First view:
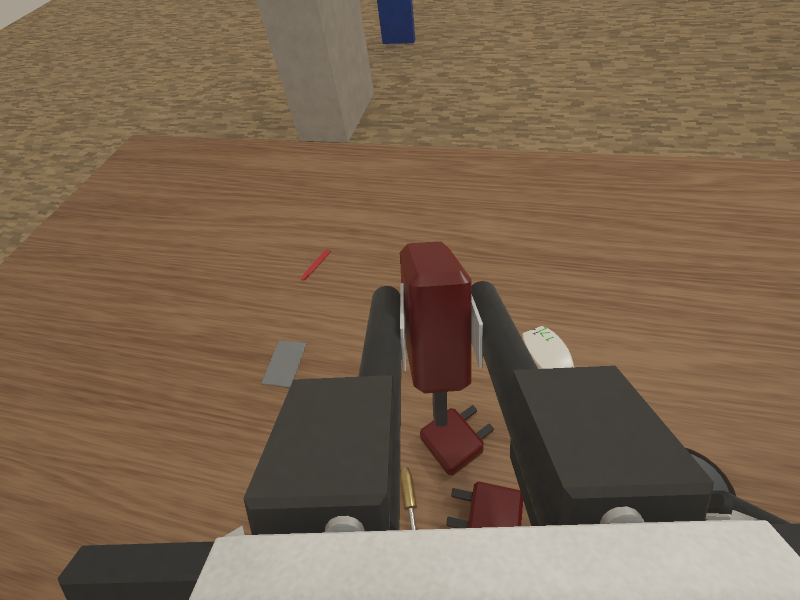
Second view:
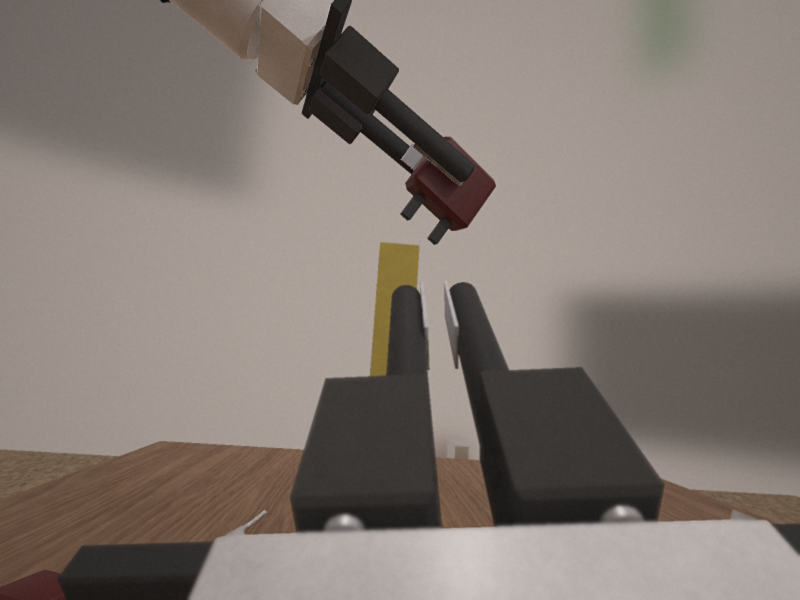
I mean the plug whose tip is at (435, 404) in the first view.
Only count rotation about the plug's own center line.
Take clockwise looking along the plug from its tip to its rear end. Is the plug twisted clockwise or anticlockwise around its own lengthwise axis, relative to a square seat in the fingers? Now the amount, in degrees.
Clockwise, 4 degrees
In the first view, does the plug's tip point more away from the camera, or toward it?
Away
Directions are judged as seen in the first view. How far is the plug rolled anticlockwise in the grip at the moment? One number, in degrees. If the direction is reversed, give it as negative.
4
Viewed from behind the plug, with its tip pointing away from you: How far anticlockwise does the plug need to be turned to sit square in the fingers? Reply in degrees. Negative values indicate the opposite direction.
-4
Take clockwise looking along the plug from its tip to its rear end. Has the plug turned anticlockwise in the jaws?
No
